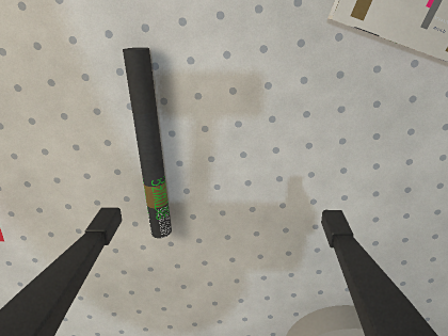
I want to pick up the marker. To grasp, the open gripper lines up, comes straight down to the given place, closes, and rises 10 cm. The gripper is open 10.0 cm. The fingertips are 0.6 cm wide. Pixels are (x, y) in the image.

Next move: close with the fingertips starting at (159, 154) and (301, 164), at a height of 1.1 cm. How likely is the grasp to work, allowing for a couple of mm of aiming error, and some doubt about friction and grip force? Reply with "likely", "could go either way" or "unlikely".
unlikely
